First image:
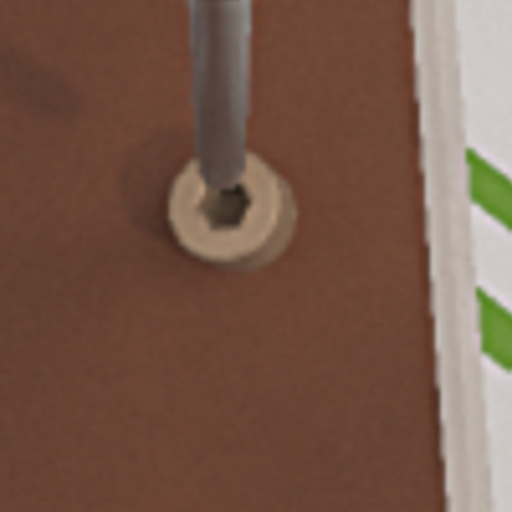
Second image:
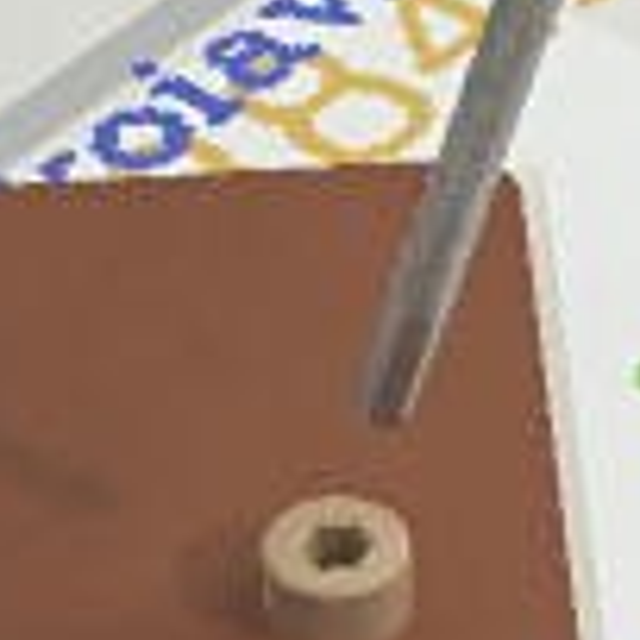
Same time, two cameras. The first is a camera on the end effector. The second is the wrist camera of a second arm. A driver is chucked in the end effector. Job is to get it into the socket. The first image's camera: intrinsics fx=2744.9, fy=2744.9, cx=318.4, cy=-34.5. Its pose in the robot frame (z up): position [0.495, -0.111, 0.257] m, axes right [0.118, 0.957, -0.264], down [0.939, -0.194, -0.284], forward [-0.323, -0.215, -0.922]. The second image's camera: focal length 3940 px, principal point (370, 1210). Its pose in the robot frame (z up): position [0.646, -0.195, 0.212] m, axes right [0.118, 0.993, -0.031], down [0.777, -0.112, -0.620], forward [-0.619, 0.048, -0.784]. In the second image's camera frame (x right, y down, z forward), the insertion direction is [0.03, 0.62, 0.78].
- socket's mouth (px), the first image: (222, 203)
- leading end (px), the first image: (221, 170)
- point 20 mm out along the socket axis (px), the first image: (153, 156)
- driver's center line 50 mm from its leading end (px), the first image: (219, 24)
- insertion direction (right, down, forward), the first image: [0.26, 0.28, 0.92]
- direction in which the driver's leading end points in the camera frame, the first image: [-0.03, 0.28, 0.96]
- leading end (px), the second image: (379, 411)
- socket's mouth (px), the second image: (335, 543)
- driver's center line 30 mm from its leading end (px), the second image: (504, 63)
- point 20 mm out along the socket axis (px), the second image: (323, 321)
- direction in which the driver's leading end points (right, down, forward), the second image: [-0.26, 0.58, 0.77]
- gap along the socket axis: 12 mm
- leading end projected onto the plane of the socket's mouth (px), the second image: (384, 538)
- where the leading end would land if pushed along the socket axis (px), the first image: (259, 197)
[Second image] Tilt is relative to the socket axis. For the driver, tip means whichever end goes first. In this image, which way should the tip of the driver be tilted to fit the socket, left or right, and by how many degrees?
Right, 17.1 degrees
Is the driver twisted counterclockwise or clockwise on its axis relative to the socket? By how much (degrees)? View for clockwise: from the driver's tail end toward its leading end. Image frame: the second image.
clockwise, 2.4°
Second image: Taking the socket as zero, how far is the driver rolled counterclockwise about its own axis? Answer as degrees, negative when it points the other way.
-2.4
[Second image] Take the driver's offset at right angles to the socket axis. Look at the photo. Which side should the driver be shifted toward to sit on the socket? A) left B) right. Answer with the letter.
A
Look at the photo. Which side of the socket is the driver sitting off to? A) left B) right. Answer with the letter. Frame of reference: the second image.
B
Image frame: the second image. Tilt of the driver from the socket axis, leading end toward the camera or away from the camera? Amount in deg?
away, 1.7°
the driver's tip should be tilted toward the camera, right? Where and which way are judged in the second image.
yes
